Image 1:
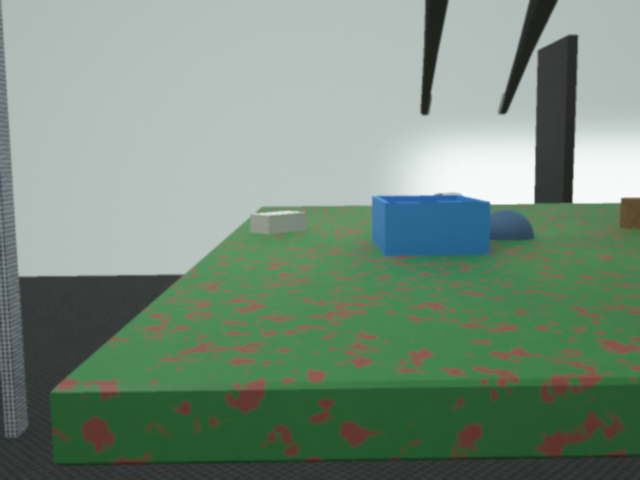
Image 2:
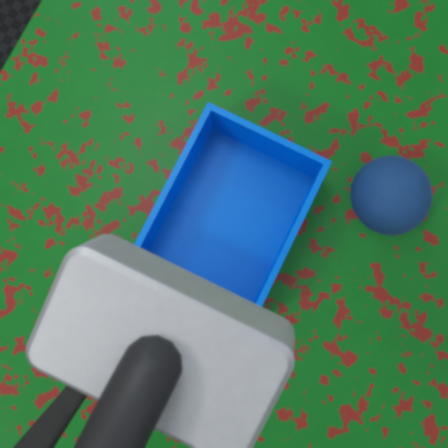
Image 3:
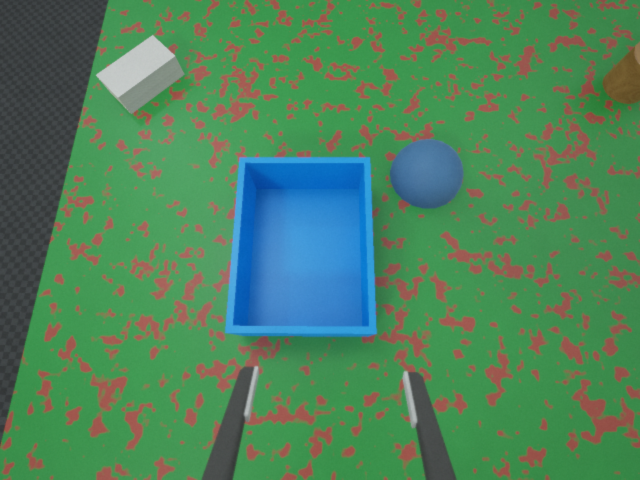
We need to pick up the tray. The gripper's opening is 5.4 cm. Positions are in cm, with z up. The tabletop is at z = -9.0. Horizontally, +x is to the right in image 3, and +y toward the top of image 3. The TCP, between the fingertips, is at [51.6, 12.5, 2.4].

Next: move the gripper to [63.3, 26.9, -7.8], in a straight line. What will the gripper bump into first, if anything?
The dome
